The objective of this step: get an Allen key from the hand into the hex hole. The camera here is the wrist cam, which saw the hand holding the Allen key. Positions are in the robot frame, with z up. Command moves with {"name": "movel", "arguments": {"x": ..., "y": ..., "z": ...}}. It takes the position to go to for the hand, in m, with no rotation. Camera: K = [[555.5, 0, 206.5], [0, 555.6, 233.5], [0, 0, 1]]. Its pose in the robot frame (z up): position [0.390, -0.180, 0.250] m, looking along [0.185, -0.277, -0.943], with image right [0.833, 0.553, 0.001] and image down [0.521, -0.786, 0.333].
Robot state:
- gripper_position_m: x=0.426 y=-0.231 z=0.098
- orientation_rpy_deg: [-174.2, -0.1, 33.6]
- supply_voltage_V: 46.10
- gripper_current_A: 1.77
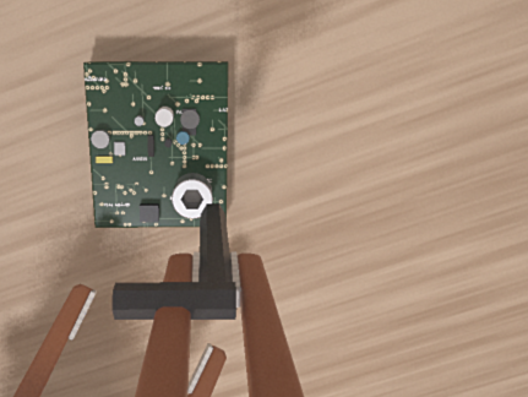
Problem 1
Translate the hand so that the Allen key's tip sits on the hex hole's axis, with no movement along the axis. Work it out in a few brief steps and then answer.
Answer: Now at x=0.426 y=-0.231 z=0.098
Move by x=-0.006 y=-0.006 z=0.000
x: 0.426 - 0.006 = 0.420
y: -0.231 - 0.006 = -0.237
z: 0.098 + 0.000 = 0.098
=> {"name": "movel", "arguments": {"x": 0.420, "y": -0.237, "z": 0.098}}
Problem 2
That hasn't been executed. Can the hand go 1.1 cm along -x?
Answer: {"name": "movel", "arguments": {"x": 0.415, "y": -0.231, "z": 0.098}}
